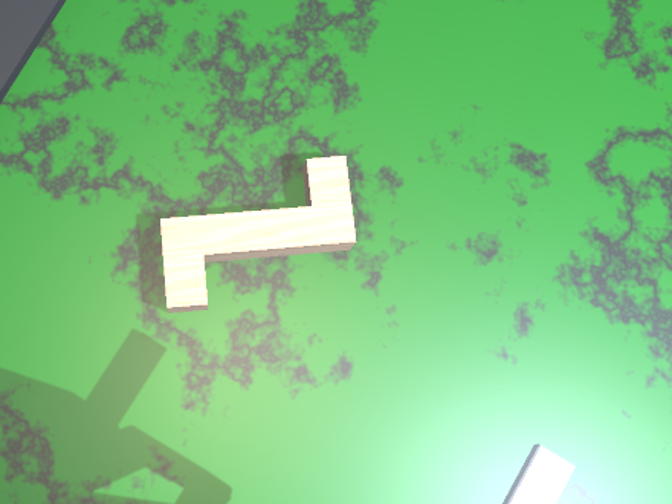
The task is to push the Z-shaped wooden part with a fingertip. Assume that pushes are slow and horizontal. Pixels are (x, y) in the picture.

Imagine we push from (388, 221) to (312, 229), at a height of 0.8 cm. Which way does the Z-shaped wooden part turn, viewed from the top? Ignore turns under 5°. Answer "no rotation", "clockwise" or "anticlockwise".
no rotation
